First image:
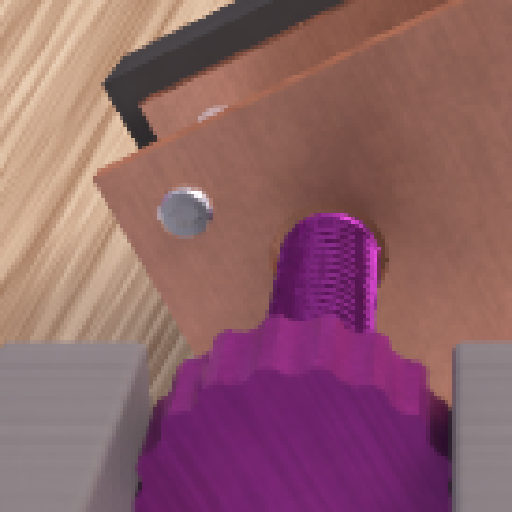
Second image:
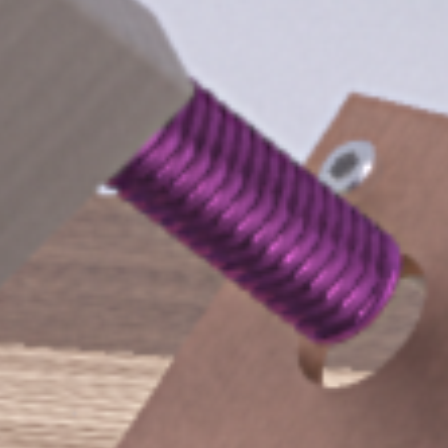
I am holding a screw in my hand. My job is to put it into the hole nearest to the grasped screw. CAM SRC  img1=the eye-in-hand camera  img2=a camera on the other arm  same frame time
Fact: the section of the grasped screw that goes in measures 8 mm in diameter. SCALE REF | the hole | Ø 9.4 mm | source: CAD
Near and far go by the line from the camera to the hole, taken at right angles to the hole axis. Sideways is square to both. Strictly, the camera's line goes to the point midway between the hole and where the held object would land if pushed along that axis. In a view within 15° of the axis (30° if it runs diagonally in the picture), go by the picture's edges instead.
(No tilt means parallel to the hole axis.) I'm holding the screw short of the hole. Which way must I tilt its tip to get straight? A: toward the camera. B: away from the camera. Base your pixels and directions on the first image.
B
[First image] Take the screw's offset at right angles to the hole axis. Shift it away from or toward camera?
Away
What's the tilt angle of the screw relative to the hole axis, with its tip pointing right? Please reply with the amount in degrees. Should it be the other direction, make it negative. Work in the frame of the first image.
-1
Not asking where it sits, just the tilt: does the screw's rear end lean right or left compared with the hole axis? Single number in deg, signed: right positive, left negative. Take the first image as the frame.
+1
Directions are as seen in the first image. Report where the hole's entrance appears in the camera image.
(329, 257)
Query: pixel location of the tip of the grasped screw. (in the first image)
(330, 256)
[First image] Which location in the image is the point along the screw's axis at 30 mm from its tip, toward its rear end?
(303, 457)
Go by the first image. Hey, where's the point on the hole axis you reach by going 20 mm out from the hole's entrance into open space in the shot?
(307, 364)
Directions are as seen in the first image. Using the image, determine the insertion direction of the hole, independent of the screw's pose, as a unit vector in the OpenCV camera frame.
[0.00, -0.30, 0.95]
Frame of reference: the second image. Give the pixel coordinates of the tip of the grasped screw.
(352, 290)
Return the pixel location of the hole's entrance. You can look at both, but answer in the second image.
(361, 319)
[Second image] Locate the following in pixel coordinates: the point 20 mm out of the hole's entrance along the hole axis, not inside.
(146, 127)
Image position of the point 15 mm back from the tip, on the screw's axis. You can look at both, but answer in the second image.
(182, 157)
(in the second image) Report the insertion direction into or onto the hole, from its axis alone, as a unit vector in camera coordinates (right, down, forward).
[0.66, 0.52, 0.54]
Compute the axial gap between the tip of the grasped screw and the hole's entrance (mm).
2.2 mm
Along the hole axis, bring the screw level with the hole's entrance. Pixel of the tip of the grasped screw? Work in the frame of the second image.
(375, 310)
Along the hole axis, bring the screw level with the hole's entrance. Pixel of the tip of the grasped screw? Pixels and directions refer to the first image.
(332, 246)
